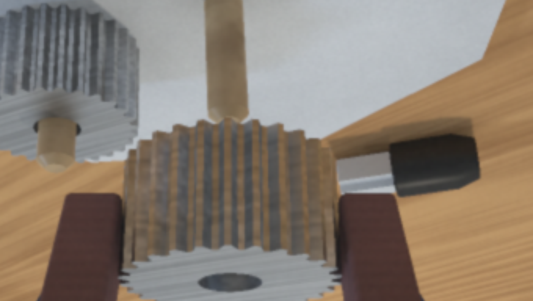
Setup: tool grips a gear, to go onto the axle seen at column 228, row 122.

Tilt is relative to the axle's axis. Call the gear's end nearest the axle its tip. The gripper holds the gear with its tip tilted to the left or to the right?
The tip is tilted to the right.

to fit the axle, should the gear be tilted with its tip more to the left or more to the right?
left

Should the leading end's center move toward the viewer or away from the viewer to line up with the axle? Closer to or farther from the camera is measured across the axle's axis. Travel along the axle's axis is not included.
Away
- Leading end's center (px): [230, 167]
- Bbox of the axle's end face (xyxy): [217, 116, 239, 127]
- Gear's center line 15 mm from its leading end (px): [230, 258]
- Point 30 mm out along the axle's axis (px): [235, 280]
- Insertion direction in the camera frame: [-0.04, -0.92, 0.40]
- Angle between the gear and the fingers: 28°
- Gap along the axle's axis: 15.9 mm
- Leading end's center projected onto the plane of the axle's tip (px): [226, 80]
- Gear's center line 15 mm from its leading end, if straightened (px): [233, 258]
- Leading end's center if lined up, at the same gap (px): [232, 203]
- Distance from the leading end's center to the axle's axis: 14.4 mm
